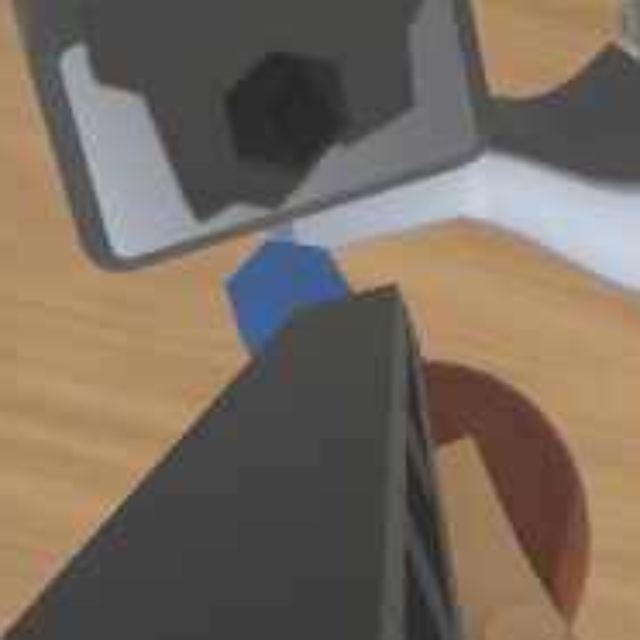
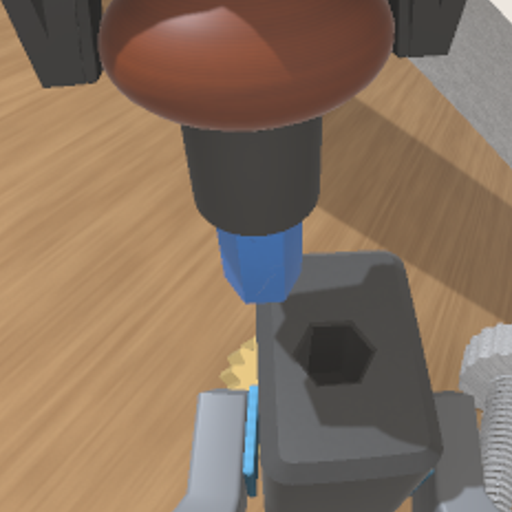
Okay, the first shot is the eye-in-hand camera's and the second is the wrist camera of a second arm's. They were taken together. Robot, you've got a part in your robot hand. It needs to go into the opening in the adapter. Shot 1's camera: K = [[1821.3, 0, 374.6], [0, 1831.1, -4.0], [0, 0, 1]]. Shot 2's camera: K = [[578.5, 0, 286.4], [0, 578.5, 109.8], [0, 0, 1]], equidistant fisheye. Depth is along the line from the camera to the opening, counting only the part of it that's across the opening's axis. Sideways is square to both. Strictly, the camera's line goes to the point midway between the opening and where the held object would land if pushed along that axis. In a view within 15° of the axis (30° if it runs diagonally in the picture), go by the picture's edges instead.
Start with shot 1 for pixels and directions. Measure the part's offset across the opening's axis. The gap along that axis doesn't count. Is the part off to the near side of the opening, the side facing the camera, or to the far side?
far
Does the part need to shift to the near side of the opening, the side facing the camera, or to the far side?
near
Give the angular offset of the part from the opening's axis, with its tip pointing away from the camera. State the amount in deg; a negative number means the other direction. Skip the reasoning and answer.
-2
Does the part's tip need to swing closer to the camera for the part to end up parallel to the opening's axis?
No
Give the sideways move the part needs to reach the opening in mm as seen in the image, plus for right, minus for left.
+7.5 mm
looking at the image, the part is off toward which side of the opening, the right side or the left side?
the left side
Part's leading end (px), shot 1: (281, 289)
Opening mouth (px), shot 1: (287, 113)
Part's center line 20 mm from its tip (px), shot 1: (353, 421)
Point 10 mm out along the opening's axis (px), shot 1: (316, 155)
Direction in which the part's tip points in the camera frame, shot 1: [-0.29, -0.29, 0.91]
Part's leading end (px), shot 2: (263, 276)
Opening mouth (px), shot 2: (334, 352)
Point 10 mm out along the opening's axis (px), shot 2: (341, 314)
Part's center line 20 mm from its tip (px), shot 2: (254, 160)
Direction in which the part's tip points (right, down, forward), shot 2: [0.01, 0.77, 0.64]
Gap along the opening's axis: 11.3 mm
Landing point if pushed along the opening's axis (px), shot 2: (264, 322)
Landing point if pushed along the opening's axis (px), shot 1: (251, 232)
